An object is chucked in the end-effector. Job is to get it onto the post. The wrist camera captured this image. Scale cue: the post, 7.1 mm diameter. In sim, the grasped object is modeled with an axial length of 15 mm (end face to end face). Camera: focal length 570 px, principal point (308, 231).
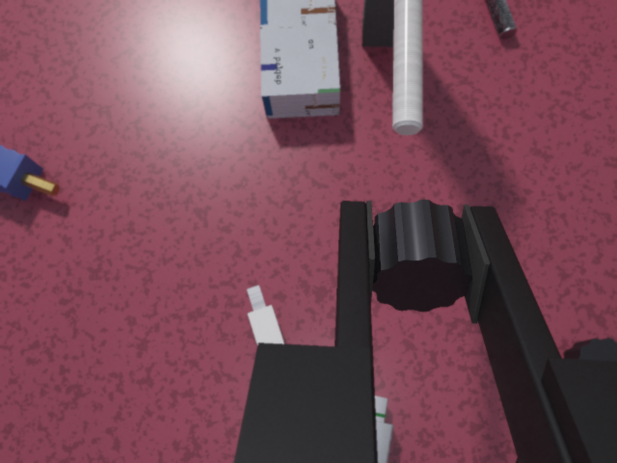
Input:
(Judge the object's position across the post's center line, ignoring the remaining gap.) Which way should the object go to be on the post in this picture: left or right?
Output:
left

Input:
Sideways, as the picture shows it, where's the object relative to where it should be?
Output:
Too far right

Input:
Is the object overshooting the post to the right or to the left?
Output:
right

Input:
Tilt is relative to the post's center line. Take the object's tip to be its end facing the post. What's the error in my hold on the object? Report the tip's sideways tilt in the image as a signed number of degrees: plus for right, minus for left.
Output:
-5°

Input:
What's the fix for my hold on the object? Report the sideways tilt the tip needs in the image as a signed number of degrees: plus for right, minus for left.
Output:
5°

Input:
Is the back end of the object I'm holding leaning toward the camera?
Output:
Yes.

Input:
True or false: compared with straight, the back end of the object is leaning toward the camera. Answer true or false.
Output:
true
